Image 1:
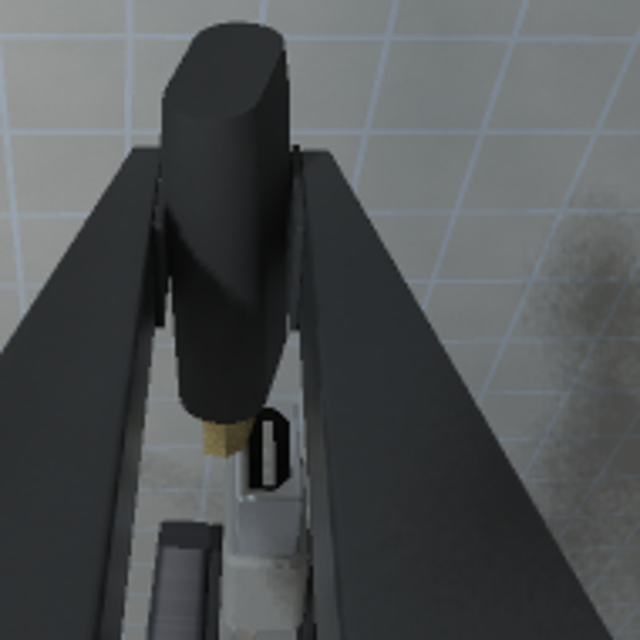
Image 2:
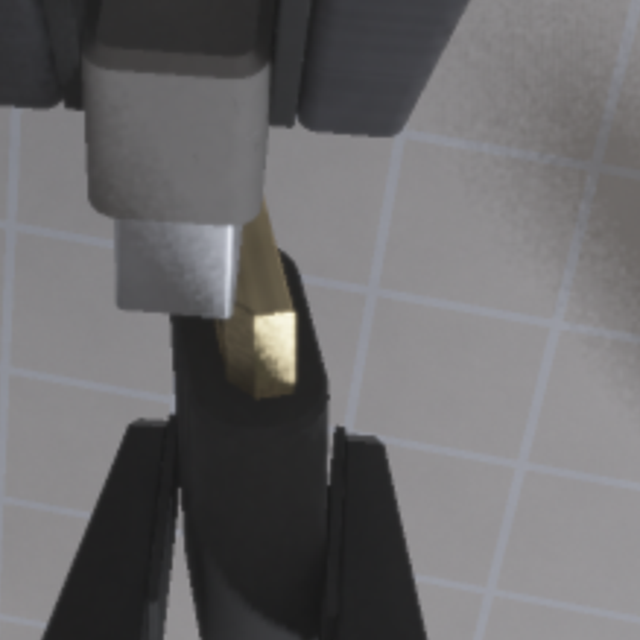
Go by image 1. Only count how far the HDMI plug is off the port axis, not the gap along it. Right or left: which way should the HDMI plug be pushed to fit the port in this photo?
It should be pushed to the right.
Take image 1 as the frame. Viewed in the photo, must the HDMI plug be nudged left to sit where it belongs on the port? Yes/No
No
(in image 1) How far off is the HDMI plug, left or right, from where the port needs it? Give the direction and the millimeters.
4.1 mm left
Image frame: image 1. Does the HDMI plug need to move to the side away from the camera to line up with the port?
No
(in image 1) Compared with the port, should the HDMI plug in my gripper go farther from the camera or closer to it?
It should go closer to the camera.
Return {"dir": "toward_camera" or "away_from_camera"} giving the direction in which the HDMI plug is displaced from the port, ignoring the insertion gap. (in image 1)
{"dir": "away_from_camera"}
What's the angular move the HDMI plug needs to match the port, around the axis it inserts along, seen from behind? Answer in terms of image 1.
13.7 degrees counterclockwise
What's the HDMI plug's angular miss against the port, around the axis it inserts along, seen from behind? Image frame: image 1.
13.7 degrees clockwise
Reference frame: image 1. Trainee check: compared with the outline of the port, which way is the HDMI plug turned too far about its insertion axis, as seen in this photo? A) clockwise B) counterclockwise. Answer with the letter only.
A
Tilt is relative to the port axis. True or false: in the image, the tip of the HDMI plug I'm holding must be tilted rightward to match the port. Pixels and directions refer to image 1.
False
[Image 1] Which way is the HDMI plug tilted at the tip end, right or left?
Right
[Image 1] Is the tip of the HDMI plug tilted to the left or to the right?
The tip is tilted to the right.
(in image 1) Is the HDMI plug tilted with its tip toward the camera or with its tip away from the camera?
It's tilted 3.2° with its tip away from the camera.
